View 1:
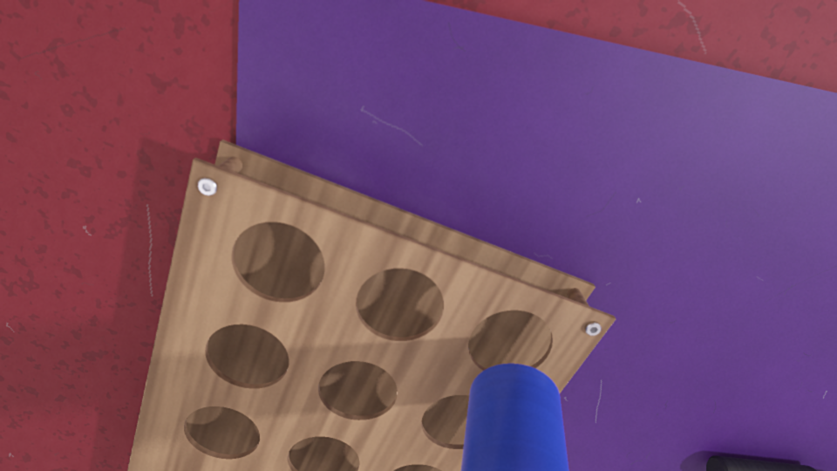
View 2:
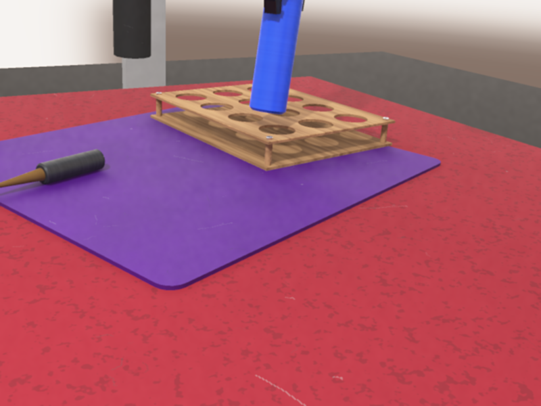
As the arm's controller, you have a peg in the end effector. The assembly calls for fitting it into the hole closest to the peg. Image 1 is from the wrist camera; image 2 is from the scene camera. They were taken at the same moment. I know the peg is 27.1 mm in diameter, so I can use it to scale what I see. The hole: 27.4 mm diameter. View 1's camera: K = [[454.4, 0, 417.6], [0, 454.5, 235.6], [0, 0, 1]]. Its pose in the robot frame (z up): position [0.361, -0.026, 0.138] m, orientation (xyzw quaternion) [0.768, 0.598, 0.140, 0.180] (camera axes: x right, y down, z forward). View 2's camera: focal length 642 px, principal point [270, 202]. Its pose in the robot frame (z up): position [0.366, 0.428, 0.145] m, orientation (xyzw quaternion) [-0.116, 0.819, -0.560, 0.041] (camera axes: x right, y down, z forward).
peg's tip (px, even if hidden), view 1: [514, 393]
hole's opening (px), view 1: [510, 344]
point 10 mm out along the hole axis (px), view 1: [516, 366]
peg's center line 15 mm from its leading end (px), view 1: [514, 432]
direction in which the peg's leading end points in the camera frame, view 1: [0.19, -0.43, 0.88]
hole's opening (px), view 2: [277, 129]
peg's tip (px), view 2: [267, 111]
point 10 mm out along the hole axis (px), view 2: [278, 116]
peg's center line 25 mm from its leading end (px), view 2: [272, 77]
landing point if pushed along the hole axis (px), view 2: [266, 127]
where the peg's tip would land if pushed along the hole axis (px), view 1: [507, 366]

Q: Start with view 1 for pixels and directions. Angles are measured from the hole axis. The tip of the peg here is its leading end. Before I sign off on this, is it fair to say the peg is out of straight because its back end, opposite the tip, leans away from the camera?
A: No

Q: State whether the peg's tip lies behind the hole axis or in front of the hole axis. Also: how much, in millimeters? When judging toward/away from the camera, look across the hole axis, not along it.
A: behind, 8.8 mm

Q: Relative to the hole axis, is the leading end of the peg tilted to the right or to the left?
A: right
